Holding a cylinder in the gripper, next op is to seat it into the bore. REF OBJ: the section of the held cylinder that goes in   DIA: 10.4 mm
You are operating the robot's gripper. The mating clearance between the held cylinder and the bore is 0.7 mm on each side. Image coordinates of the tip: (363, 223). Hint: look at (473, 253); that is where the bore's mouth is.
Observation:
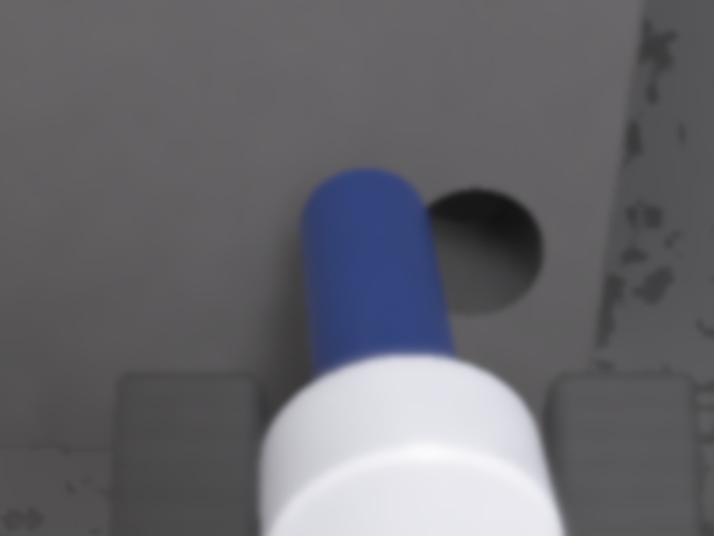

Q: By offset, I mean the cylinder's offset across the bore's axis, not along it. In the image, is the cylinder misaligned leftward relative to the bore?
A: Yes
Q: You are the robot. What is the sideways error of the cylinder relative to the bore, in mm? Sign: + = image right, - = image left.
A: -8.9 mm
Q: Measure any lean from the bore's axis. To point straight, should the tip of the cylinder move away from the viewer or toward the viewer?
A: away
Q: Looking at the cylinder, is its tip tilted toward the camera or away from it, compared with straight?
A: toward
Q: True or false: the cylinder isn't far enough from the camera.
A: True
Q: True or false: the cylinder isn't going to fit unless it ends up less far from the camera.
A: False
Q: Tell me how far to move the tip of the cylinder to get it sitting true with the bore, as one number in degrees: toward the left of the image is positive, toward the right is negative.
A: -4°
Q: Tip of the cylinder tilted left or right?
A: Left
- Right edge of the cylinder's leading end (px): (427, 217)
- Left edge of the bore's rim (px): (403, 258)
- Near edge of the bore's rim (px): (471, 188)
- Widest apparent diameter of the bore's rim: 142 px
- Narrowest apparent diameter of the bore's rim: 127 px
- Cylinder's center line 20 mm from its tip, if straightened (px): (362, 346)
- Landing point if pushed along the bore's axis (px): (364, 213)
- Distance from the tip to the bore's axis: 9.8 mm
